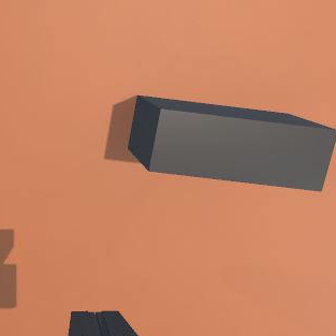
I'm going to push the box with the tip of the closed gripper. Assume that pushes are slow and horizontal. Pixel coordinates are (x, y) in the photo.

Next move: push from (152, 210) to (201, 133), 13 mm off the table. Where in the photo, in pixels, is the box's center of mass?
(223, 140)

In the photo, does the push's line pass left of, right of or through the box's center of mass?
Left of it

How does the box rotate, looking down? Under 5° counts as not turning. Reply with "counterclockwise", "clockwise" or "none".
clockwise
